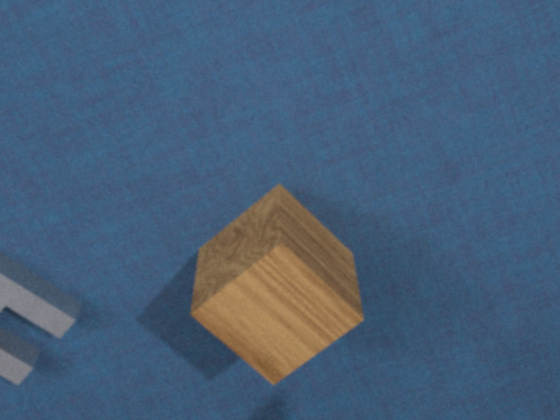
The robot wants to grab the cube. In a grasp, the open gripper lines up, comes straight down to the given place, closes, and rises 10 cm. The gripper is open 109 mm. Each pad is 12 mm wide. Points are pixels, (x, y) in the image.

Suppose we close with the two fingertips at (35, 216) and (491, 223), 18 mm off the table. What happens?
It slips out as the fingers close.
